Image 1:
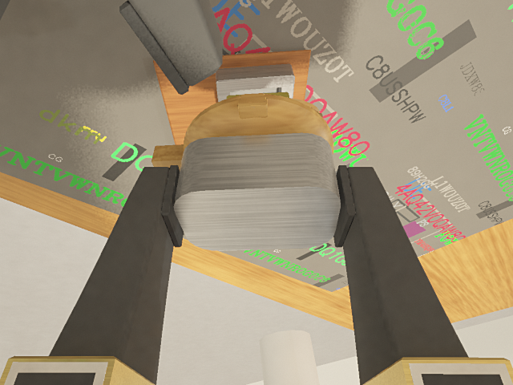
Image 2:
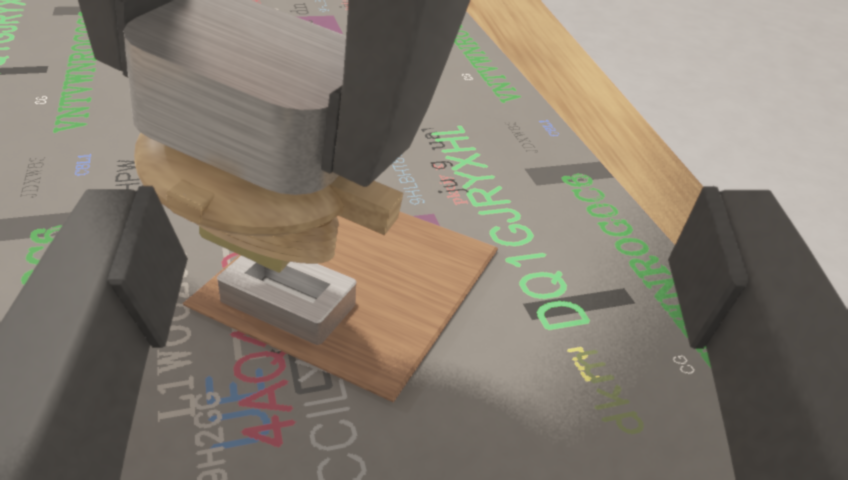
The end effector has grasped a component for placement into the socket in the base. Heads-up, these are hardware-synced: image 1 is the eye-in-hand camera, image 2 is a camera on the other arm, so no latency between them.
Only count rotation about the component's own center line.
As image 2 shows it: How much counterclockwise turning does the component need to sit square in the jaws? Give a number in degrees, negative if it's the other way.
-4

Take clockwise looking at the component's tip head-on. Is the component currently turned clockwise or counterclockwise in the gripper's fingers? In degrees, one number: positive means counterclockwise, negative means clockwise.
-4

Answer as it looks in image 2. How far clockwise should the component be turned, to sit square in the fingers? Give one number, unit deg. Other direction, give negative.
4

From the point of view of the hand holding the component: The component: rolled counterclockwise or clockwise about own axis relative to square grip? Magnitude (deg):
Counterclockwise, 4°
